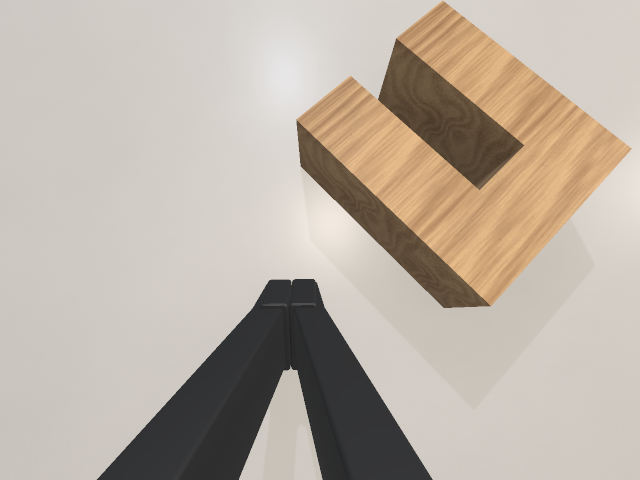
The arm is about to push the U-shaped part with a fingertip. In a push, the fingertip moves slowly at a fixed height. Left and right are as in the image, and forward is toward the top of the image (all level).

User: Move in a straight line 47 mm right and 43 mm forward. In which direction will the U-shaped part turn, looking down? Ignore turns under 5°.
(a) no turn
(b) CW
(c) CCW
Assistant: a
